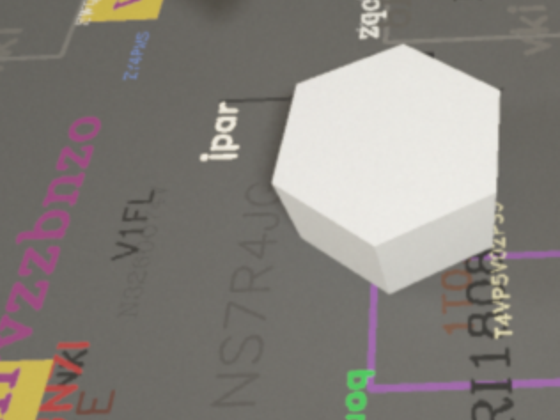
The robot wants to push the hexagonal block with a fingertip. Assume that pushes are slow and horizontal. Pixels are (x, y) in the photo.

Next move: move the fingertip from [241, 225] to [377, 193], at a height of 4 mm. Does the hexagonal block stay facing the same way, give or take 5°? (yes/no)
yes
